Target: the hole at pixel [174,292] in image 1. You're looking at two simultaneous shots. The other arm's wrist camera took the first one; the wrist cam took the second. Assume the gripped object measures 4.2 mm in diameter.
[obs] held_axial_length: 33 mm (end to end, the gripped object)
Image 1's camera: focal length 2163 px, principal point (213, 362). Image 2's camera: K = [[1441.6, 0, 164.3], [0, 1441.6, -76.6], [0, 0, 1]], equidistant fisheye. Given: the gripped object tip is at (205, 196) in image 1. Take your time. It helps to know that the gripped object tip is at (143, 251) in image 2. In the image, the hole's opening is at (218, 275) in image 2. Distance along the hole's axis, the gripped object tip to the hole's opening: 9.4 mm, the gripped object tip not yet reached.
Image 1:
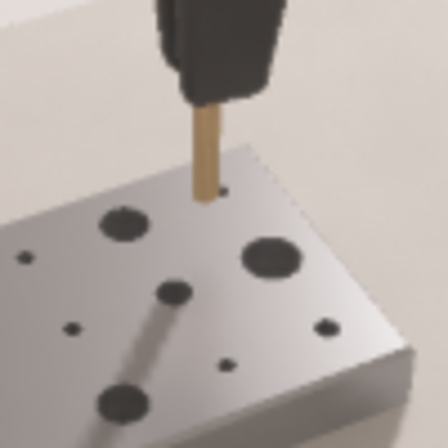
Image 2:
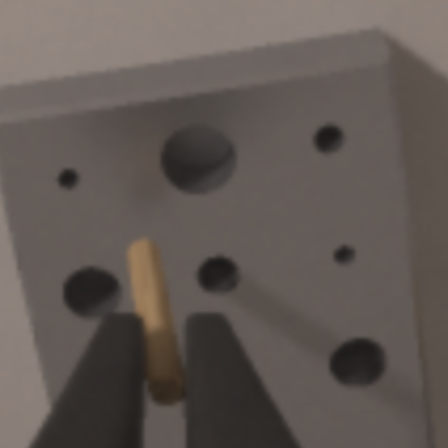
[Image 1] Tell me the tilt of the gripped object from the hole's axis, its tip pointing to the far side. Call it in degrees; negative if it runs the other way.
6
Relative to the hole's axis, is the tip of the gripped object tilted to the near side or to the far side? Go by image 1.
far side
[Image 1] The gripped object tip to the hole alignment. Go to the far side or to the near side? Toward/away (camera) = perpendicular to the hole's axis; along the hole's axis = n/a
near side
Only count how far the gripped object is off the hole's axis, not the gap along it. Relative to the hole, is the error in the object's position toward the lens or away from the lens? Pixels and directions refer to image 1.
Away from the lens
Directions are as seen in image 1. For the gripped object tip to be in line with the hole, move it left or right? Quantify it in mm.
left, 5 mm
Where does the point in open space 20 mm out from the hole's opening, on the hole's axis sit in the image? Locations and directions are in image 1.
(175, 197)
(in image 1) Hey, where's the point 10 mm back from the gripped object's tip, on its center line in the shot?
(206, 152)
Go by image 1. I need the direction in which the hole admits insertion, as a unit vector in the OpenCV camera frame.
[-0.02, 0.69, 0.73]
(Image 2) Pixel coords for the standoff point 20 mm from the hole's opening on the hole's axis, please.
(223, 348)
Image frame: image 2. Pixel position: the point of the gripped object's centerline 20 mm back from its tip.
(157, 332)
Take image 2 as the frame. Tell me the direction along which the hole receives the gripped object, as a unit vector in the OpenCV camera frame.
[0.00, -0.23, 0.97]
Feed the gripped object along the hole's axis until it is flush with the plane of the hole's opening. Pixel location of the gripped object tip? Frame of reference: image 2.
(144, 221)
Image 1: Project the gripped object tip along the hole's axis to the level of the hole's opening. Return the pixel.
(204, 239)
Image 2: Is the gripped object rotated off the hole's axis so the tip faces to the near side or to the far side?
near side
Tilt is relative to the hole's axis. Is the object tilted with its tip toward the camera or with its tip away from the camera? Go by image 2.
It's tilted 2° with its tip toward the camera.
